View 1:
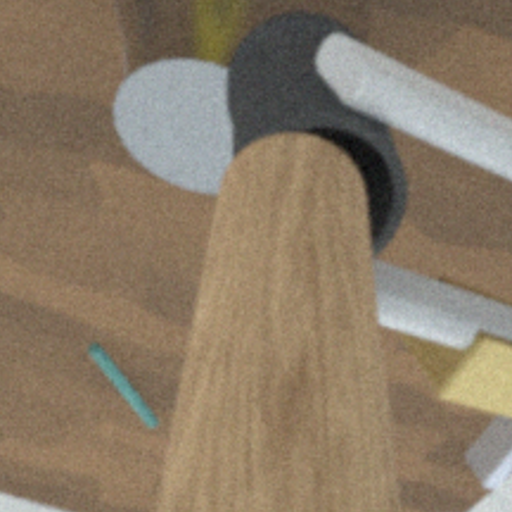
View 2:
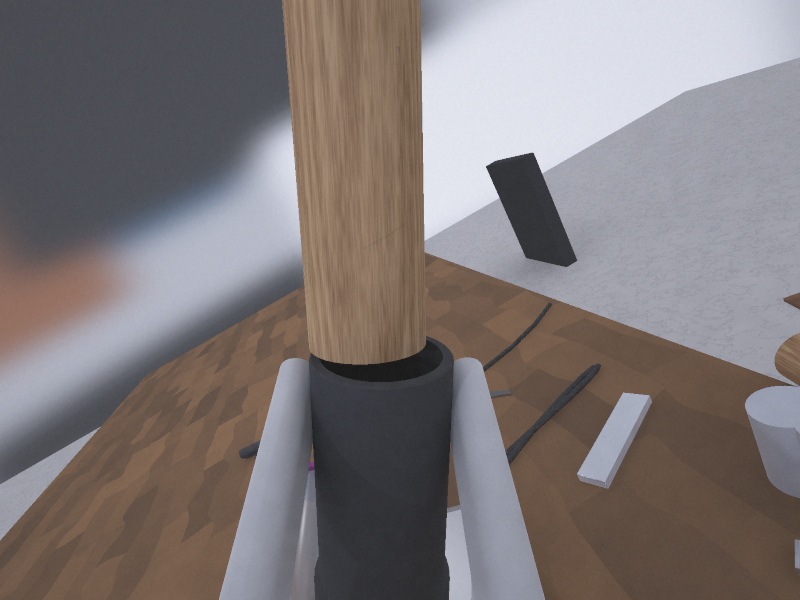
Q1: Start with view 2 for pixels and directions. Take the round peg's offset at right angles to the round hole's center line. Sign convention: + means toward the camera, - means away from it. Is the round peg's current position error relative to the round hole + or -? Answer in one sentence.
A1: The error is -.
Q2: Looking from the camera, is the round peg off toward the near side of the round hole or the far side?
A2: Far side
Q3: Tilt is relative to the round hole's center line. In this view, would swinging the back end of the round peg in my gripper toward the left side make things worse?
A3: Yes
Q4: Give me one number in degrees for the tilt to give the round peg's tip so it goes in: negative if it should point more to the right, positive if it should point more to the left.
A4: +2°
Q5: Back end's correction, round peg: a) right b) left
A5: a
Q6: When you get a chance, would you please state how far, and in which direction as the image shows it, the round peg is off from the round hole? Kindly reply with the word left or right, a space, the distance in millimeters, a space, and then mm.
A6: left 3.1 mm
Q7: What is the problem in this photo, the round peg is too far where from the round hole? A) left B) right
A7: A
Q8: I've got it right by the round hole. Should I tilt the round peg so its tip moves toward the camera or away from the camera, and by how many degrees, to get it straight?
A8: Tip away from the camera, 3°
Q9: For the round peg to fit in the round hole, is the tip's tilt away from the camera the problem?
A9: No
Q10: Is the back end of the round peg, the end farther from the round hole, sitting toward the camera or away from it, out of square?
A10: Away from it
